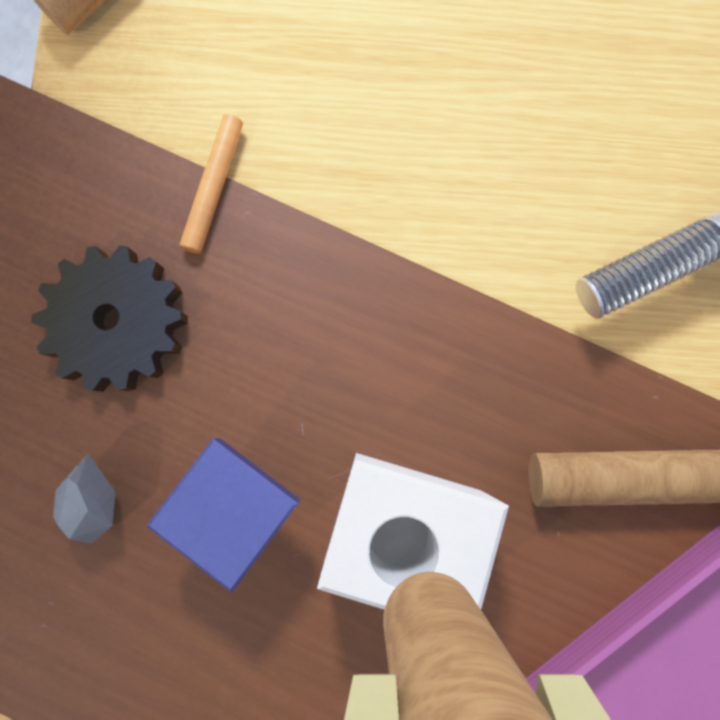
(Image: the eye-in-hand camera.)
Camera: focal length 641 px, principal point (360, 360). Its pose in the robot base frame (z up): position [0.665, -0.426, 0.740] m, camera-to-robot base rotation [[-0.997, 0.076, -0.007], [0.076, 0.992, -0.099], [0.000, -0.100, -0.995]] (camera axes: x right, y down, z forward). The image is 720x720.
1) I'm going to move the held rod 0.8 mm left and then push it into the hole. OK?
Yes. It's already straight, so go ahead.

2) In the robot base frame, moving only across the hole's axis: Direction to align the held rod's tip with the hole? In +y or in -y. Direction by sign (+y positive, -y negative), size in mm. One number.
-0.4

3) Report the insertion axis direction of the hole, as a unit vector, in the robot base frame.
[0.00, 0.00, -1.00]

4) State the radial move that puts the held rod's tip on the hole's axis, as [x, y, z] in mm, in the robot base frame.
[0.7, -0.4, 0.0]

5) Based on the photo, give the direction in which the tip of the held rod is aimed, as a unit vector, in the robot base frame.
[0.00, 0.00, -1.00]
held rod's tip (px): (430, 620)
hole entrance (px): (404, 552)
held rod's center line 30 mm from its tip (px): (453, 683)
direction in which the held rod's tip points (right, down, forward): [0.00, 0.10, 1.00]
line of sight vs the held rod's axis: 17 deg

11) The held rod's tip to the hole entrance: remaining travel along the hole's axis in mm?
Hard to tell from nearly end-on: about 53 to 73 mm. A look from the side would help.
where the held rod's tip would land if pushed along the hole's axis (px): (407, 554)
